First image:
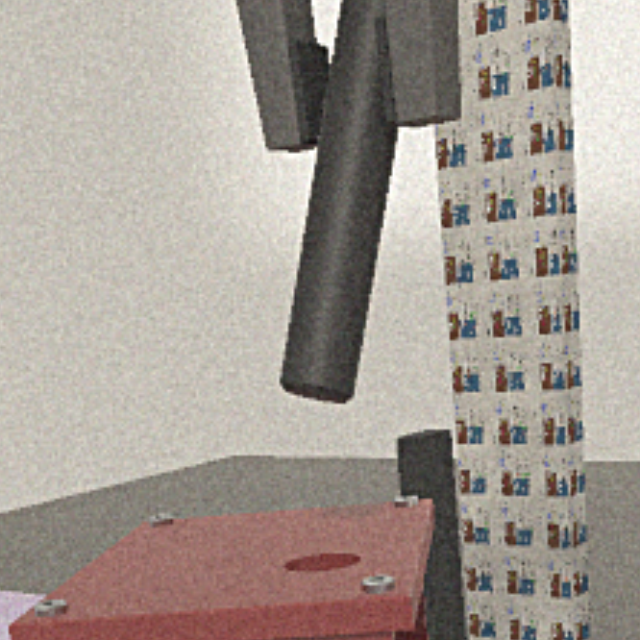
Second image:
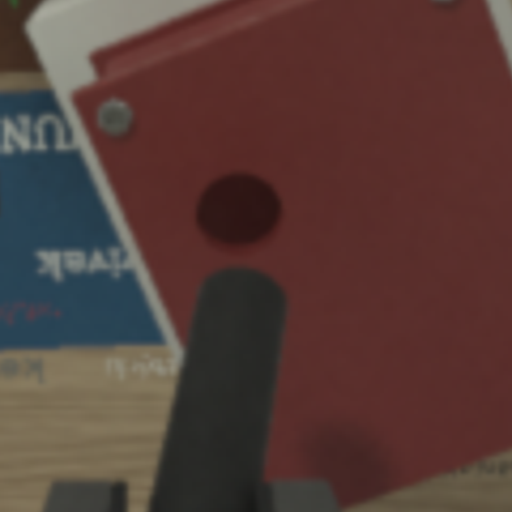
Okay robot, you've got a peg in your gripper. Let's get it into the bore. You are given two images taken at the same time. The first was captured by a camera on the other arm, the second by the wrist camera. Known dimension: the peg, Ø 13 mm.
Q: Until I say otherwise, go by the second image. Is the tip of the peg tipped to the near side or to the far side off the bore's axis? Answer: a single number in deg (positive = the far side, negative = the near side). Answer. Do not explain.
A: -18
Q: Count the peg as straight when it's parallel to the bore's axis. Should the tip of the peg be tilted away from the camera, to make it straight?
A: Yes
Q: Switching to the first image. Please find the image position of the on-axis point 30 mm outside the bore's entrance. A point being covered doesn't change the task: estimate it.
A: [302, 388]
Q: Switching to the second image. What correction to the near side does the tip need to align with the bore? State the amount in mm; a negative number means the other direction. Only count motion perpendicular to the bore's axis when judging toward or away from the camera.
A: 3.9
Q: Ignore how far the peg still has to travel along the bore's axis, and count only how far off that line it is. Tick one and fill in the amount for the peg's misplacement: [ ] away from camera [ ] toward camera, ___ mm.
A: Away from camera, 3.9 mm
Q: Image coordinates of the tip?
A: [243, 298]
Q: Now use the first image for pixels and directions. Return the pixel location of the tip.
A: [315, 396]
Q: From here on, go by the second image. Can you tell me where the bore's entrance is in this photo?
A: [239, 214]
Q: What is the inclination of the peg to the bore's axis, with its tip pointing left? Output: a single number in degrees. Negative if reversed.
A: -9
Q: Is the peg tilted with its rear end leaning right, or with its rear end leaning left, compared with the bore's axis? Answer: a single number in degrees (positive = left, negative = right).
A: 9
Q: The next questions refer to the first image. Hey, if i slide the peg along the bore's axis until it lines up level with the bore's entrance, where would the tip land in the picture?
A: [333, 557]
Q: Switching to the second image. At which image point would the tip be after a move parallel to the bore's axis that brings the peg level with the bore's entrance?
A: [238, 238]
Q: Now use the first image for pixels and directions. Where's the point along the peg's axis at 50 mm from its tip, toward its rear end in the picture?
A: [366, 90]
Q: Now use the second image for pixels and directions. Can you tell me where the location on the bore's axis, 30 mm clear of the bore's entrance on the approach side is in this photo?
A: [244, 276]
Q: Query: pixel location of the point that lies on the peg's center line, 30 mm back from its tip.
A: [214, 450]
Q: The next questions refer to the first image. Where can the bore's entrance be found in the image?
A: [322, 562]
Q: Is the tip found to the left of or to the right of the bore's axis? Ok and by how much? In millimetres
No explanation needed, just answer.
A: right, 2.1 mm
